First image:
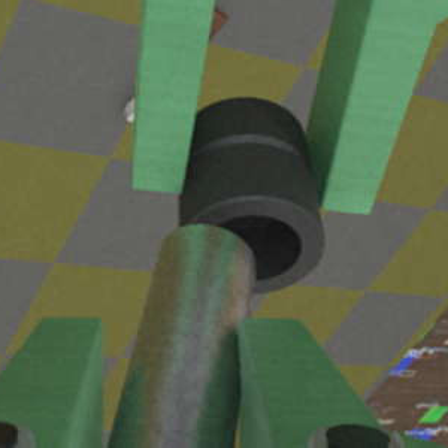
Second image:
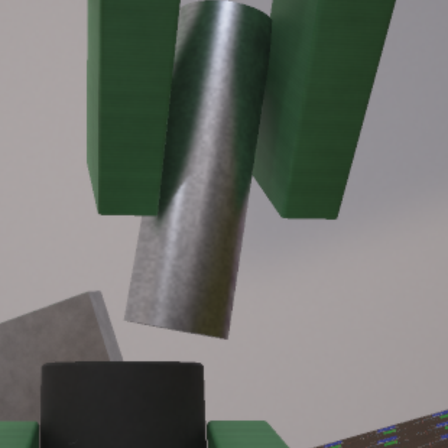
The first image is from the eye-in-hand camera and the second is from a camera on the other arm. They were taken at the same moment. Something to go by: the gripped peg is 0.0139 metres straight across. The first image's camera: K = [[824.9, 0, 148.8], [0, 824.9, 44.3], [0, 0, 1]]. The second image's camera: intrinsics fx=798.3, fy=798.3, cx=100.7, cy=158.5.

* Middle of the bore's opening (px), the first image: (251,249)
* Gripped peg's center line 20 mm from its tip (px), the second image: (198,183)
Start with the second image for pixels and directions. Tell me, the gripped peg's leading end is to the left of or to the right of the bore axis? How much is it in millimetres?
7.1 mm right
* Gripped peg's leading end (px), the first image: (206,262)
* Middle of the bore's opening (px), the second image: (122,363)
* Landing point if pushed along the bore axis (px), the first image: (205,238)
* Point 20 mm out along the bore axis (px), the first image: (264,373)
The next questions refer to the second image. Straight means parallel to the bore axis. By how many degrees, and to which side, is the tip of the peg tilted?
11° to the left
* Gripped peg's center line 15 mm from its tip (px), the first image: (190,347)
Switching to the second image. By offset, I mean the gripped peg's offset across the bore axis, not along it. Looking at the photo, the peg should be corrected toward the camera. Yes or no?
No
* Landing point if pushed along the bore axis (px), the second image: (176,363)
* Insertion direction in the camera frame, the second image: [0.00, 0.96, -0.28]
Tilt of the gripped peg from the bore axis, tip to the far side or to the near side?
Far side
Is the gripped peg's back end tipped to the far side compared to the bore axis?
No
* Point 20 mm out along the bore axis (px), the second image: (120,215)
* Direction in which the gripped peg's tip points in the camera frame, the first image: [0.20, -0.49, 0.85]
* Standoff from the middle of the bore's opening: 4.2 mm
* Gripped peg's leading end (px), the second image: (175,330)
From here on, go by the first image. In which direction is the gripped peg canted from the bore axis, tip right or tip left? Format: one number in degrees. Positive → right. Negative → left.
9
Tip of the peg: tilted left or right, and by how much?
Right by 9°
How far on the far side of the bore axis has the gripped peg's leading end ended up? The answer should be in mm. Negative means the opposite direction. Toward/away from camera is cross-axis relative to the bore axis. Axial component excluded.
-2.8
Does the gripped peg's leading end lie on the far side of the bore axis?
No
